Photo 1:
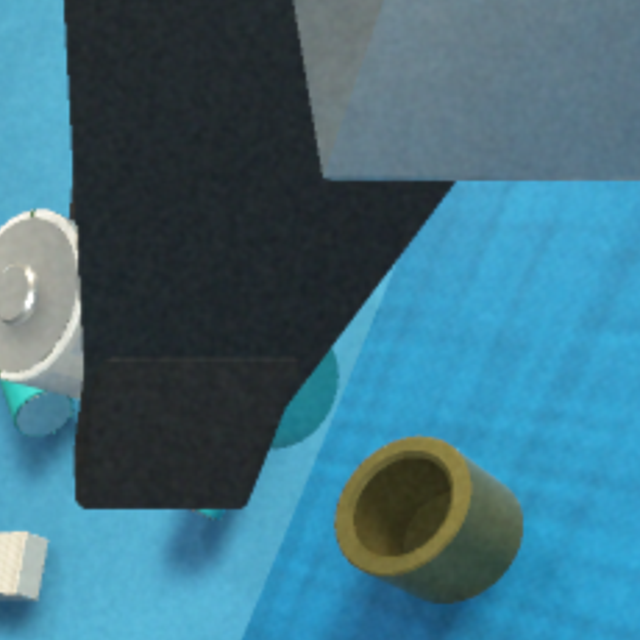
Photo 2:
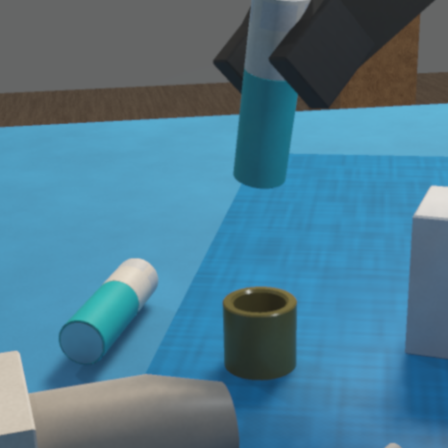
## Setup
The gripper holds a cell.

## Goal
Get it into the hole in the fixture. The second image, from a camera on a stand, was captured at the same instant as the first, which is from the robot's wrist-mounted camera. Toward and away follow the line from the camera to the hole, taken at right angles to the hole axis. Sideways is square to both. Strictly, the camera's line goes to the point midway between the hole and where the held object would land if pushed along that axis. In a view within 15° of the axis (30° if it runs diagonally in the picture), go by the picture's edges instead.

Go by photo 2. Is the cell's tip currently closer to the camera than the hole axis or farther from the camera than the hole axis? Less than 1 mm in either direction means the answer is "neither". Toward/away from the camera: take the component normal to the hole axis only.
farther
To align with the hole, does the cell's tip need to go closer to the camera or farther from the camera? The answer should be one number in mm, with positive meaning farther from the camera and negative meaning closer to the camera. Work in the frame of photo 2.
-5
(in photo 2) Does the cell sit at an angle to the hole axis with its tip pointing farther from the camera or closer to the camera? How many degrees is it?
10° farther
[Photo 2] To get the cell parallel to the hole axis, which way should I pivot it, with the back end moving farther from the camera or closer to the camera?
farther
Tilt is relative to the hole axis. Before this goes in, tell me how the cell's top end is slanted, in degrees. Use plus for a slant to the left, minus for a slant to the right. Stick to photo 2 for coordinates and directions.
-7°
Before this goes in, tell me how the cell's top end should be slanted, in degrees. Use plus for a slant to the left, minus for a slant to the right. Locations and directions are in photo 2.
+7°
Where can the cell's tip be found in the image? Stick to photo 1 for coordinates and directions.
(285,389)
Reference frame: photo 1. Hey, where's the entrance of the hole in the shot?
(398,505)
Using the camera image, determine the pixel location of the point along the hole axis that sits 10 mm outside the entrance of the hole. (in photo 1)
(365,486)
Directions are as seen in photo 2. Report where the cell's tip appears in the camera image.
(259,177)
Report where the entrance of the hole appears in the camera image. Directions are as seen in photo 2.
(259,300)
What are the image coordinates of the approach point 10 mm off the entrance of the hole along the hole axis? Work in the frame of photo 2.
(259,267)
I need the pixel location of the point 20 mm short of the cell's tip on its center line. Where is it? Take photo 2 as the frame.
(267,107)
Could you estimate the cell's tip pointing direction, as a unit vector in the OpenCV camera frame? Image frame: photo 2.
[-0.11, 0.82, 0.55]
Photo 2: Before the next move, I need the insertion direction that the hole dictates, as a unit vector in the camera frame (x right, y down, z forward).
[0.02, 0.92, 0.40]
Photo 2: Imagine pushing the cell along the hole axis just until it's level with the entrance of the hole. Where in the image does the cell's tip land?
(260,293)
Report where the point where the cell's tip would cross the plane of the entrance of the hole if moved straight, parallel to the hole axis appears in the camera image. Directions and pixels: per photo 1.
(410,472)
